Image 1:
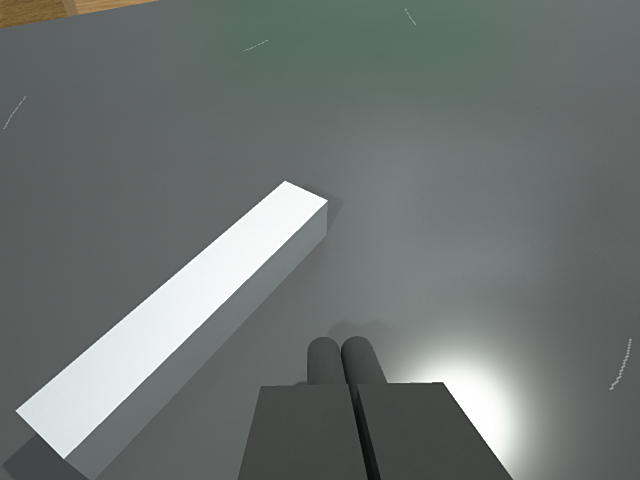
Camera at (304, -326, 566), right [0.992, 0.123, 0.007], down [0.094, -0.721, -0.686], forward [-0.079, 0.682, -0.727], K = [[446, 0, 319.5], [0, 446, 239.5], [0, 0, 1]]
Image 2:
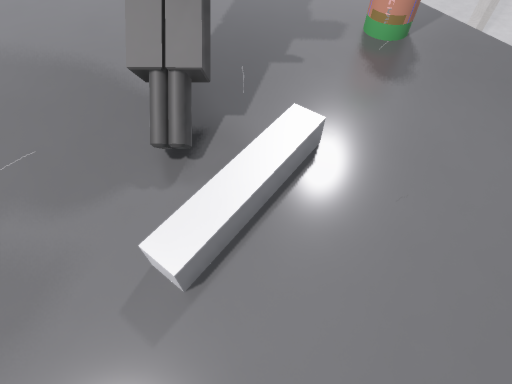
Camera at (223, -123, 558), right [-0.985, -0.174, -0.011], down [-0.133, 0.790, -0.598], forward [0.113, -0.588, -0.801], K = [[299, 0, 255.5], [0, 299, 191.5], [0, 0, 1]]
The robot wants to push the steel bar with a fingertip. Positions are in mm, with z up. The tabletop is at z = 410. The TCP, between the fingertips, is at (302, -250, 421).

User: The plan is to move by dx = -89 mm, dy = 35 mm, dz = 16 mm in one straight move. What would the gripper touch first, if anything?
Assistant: The steel bar
